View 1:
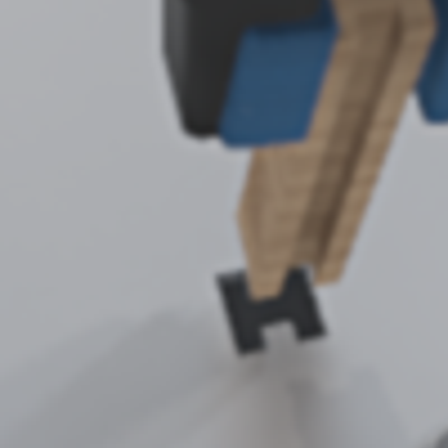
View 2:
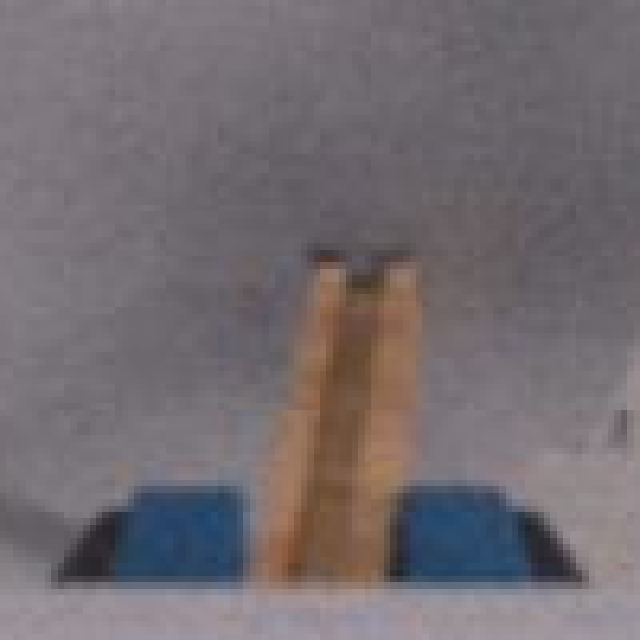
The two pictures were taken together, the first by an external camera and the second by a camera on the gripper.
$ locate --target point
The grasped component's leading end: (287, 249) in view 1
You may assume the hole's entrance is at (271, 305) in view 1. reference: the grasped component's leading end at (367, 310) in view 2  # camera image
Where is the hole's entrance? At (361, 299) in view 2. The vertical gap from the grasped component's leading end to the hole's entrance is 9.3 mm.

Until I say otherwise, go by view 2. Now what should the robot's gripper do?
Swing the grasped component's tail end 9° up in the image, pivoting on its tip. Roll it 2° counterclockwise, as seen from its tail end. Move the grasped component 1 mm left and 1 mm down in the image. Then slide it straight in.
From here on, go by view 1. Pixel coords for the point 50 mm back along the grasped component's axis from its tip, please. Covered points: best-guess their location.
(355, 34)
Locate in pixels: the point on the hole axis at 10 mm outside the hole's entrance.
(275, 255)
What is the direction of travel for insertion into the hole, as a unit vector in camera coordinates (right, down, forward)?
[-0.06, 0.51, 0.86]
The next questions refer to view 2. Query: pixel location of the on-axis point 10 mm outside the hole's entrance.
(351, 320)
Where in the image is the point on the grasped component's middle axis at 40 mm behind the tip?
(334, 520)
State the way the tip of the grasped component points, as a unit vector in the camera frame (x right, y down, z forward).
[0.08, -0.49, 0.87]
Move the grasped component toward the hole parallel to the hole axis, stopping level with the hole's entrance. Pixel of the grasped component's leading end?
(375, 291)
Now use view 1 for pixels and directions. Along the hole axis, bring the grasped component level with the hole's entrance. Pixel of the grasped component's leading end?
(282, 296)
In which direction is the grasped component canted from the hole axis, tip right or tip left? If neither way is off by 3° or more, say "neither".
Left
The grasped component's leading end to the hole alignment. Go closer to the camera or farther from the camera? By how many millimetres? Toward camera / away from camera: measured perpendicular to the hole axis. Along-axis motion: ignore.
Closer, 1 mm
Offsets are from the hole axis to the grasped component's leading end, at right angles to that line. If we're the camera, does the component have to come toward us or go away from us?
toward us
